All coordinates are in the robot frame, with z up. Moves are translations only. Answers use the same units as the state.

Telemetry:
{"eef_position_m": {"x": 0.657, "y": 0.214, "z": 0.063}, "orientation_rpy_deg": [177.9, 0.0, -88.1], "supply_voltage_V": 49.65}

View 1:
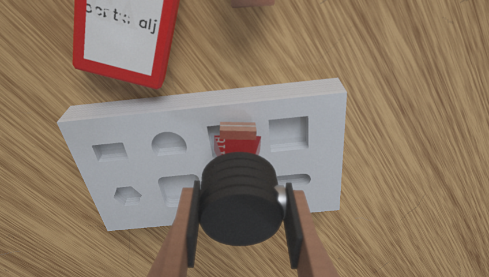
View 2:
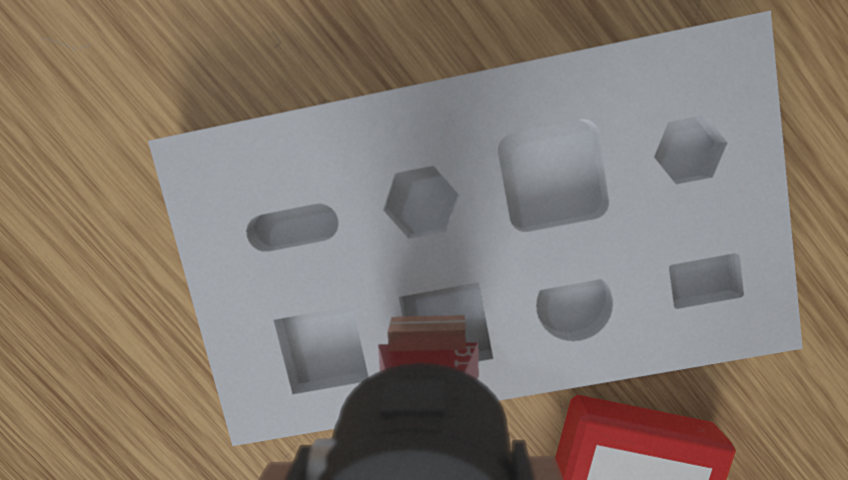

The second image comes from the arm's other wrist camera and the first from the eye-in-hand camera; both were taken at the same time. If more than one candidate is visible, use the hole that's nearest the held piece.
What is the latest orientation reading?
[177.9, 0.0, -88.1]
